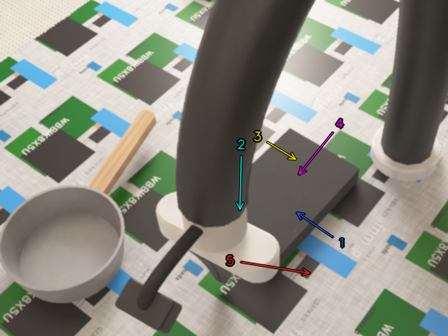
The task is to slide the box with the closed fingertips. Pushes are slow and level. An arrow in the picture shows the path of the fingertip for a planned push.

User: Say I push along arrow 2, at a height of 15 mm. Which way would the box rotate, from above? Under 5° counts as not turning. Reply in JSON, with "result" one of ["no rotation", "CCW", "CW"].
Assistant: {"result": "CCW"}

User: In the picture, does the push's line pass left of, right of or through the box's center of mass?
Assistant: Left of it
